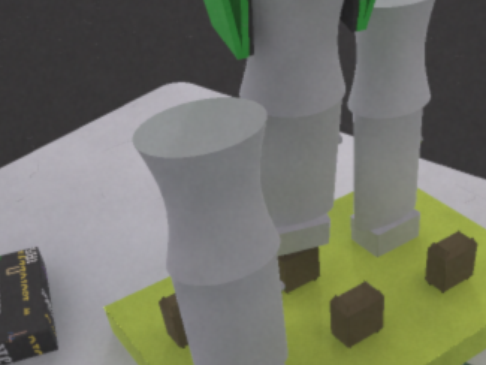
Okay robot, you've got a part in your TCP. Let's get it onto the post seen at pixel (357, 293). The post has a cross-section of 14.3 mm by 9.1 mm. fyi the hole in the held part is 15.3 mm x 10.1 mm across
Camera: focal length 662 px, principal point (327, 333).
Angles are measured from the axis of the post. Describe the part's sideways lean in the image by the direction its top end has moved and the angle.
Right, 5°
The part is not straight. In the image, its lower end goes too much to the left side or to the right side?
left
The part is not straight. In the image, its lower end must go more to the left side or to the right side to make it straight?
right
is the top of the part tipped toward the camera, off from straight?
yes
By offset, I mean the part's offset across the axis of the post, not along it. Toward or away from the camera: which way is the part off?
Away from the camera
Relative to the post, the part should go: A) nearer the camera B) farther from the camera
A
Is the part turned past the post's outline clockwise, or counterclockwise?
clockwise
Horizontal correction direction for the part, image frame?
right
